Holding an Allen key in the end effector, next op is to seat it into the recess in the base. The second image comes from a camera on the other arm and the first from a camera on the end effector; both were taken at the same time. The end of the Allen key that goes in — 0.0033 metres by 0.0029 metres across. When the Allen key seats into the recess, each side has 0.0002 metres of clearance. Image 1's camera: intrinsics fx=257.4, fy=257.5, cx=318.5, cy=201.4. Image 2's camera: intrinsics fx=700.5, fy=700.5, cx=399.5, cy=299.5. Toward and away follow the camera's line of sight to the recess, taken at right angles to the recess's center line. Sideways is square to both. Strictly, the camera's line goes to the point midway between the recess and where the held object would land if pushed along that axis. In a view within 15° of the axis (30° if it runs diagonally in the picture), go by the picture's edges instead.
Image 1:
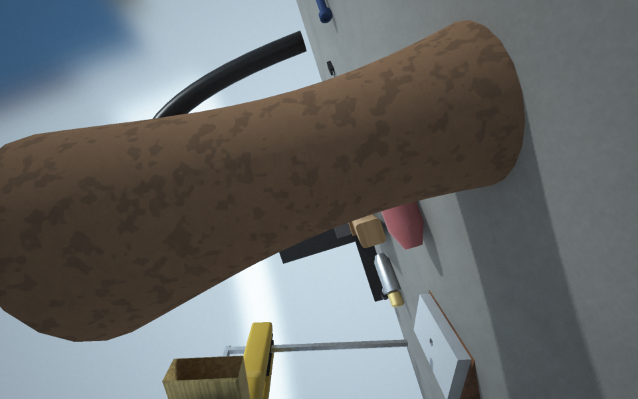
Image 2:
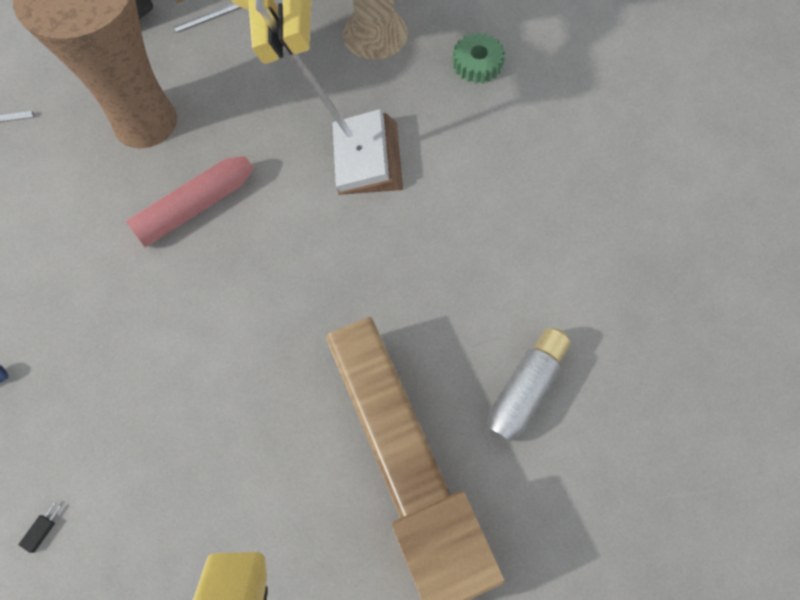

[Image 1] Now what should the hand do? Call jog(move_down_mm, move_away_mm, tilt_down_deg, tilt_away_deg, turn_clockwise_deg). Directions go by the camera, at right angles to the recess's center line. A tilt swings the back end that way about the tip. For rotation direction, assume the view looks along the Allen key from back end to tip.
jog(0.0, -0.1, 0, 0, 0)
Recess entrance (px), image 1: (431, 342)
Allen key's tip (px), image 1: (407, 343)
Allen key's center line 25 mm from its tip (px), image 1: (354, 345)
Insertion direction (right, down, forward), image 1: [1.00, -0.02, 0.04]
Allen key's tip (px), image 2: (350, 134)
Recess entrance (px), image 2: (359, 147)
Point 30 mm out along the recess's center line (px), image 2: (333, 111)
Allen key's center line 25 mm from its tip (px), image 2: (327, 103)
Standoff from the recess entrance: 11 mm
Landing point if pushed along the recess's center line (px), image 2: (359, 147)
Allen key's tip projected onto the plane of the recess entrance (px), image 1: (431, 342)
